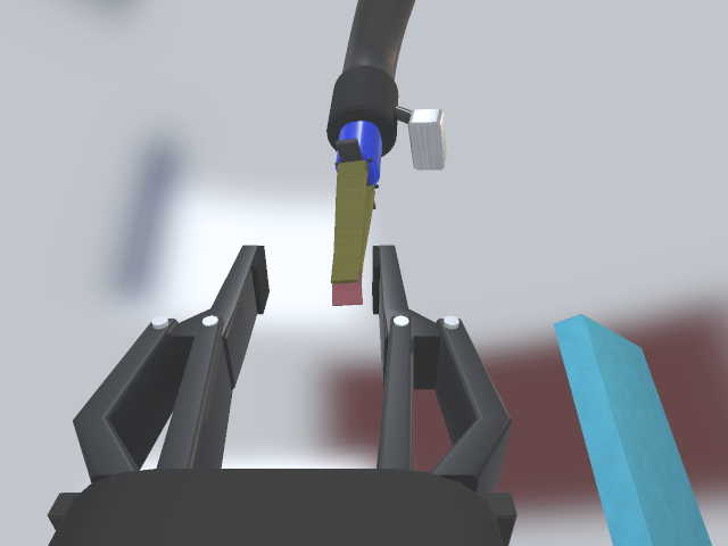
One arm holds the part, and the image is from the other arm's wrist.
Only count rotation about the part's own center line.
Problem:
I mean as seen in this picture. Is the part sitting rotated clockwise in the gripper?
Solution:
Yes

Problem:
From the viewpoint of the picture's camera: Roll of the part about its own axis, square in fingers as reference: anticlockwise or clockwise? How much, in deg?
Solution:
Clockwise, 10.4 degrees
